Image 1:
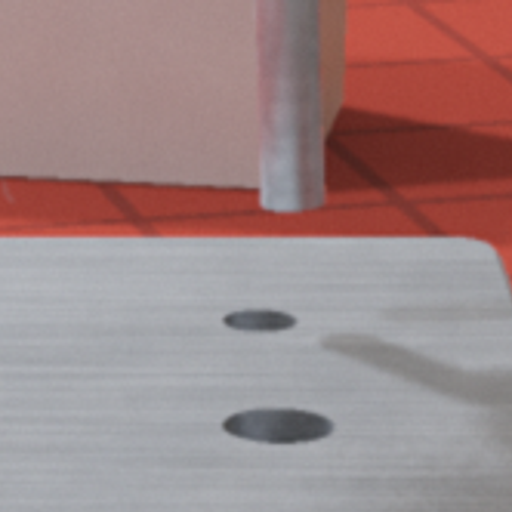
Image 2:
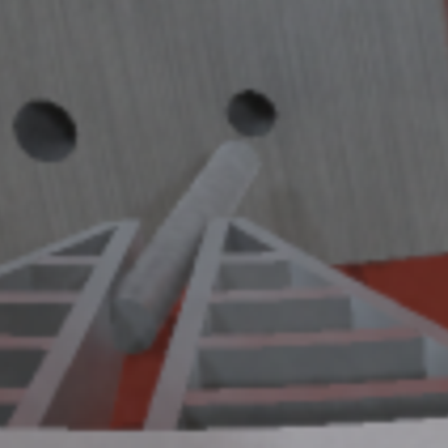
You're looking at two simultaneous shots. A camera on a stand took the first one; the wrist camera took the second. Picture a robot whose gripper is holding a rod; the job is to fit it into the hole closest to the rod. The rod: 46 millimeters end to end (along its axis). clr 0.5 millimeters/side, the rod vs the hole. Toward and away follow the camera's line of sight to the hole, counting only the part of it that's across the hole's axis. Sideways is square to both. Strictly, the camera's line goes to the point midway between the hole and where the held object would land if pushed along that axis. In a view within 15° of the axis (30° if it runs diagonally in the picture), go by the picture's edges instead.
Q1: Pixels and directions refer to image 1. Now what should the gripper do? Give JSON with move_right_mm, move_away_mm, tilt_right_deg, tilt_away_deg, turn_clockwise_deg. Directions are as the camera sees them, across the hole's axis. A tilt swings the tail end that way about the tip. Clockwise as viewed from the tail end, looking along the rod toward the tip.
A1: {"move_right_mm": -2.4, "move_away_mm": 0.0, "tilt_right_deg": 3, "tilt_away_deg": -1, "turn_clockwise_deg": 0}
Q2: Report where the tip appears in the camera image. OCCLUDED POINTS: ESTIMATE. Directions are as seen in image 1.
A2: (292, 202)
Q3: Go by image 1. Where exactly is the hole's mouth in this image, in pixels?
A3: (260, 320)
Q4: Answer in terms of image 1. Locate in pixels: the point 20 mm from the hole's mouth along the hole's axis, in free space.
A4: (267, 84)
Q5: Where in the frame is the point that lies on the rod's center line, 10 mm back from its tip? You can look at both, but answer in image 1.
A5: (289, 82)
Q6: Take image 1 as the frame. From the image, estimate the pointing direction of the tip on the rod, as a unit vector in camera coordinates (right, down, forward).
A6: [0.08, 0.93, 0.36]
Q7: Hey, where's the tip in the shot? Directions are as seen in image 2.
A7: (236, 161)
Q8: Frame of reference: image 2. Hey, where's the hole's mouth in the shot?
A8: (251, 114)
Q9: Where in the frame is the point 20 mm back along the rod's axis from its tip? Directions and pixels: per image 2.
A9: (197, 221)
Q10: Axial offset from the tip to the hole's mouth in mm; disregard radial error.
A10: 10.1 mm
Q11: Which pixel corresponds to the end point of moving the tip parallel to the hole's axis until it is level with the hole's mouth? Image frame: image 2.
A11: (253, 132)
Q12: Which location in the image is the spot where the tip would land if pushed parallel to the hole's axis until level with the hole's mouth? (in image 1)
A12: (288, 321)
